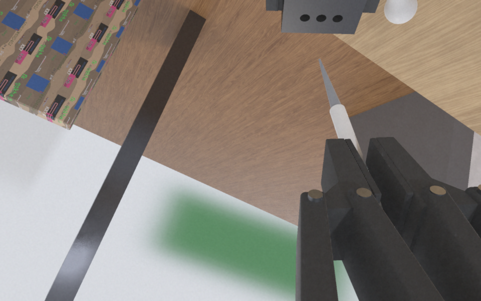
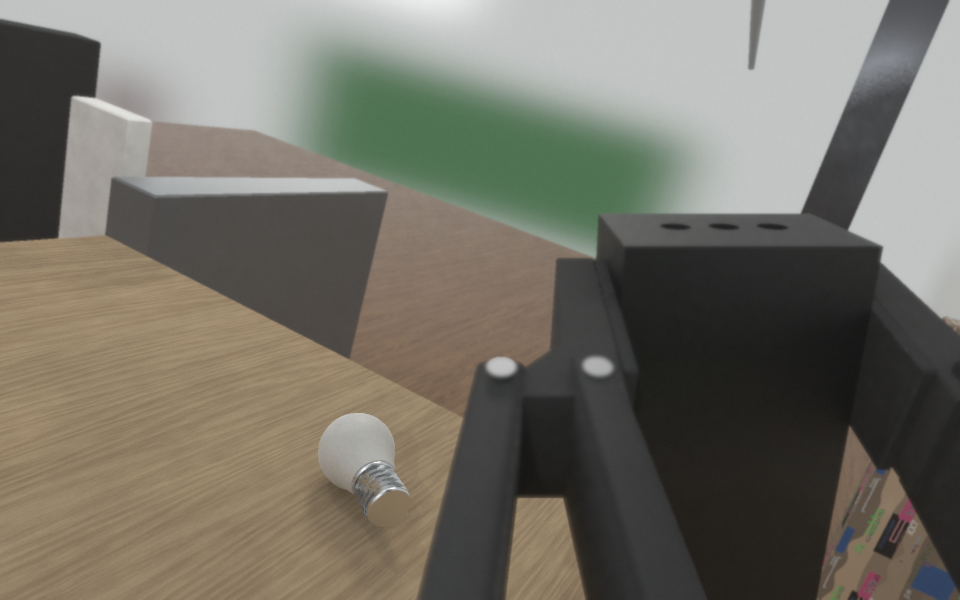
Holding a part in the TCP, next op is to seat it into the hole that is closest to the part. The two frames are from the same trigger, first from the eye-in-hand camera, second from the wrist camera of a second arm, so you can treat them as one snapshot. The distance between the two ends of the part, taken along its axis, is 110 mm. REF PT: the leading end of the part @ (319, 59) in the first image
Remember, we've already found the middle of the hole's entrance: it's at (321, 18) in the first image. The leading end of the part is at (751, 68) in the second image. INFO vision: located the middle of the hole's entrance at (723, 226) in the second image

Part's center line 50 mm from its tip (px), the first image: (341, 120)
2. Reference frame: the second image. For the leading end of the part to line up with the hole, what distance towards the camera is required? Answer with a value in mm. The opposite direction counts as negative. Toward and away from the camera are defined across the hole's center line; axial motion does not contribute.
0.6
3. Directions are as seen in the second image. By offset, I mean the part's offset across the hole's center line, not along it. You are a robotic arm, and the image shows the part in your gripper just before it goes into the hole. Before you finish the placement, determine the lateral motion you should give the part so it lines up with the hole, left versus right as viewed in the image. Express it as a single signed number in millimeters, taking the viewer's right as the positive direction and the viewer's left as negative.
-1.6 mm
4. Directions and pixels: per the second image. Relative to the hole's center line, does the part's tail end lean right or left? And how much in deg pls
Left, 1°
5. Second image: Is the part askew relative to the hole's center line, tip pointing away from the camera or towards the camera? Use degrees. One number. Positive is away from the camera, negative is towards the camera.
20
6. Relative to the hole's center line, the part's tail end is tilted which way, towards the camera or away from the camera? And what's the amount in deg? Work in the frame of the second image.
Towards, 20°
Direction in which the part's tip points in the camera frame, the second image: [0.13, 0.79, 0.60]
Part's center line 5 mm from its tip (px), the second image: (754, 41)
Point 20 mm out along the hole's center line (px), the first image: (322, 45)
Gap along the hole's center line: 29.9 mm
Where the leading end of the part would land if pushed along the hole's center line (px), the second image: (732, 226)
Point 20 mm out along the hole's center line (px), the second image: (735, 123)
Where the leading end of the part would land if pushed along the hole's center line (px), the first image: (318, 18)
